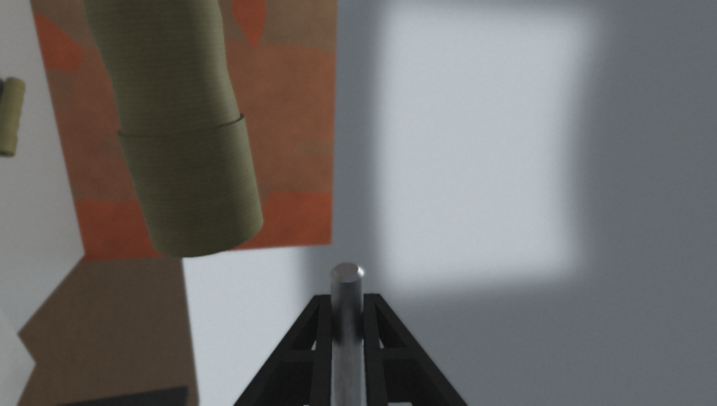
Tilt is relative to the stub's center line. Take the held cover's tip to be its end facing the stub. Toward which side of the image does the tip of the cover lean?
Right
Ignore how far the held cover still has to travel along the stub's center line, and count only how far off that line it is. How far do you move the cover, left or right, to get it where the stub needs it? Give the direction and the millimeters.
22.5 mm right
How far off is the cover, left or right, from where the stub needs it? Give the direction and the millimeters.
22.5 mm left
